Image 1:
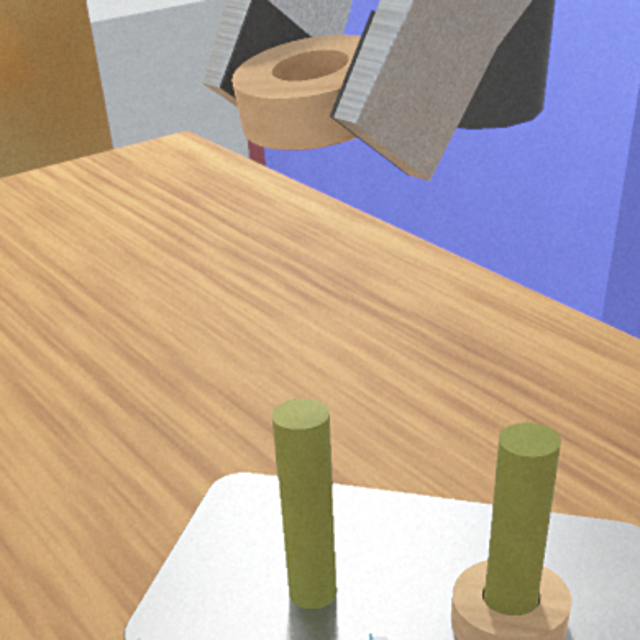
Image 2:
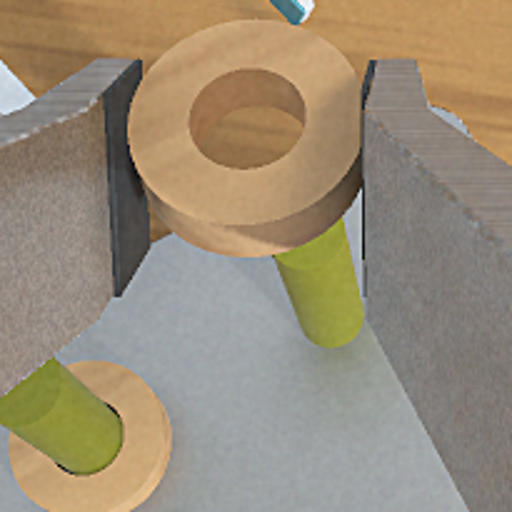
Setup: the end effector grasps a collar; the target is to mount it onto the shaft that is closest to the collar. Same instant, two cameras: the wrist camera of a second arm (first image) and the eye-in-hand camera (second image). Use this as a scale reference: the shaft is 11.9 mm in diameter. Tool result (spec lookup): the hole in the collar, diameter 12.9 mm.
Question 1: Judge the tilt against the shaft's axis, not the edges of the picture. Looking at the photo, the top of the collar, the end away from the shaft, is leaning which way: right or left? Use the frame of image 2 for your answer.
right

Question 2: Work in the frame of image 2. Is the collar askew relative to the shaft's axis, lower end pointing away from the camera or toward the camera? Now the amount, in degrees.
7.4 degrees toward

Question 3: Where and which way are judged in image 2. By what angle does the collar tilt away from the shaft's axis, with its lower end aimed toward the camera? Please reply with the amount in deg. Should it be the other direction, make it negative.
7.4

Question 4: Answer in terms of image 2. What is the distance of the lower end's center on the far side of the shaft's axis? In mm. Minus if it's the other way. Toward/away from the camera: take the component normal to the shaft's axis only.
-7.9
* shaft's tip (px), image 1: (300, 413)
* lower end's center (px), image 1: (318, 116)
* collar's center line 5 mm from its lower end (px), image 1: (313, 86)
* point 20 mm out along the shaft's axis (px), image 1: (294, 323)
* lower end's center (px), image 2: (255, 154)
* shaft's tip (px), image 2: (305, 231)
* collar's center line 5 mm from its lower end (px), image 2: (250, 132)
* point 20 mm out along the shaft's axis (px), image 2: (292, 186)
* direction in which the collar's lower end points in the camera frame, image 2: [-0.01, 0.54, 0.84]
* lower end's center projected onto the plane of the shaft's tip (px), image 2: (301, 286)
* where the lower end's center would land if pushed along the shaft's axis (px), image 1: (330, 397)

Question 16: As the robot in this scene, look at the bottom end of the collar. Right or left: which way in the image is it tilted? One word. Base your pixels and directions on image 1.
right

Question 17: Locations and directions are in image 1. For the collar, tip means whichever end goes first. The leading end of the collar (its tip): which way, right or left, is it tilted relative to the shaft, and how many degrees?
Right, 6.3°

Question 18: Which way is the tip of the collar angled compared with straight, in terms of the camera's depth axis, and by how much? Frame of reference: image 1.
Away from the camera, 5.0°
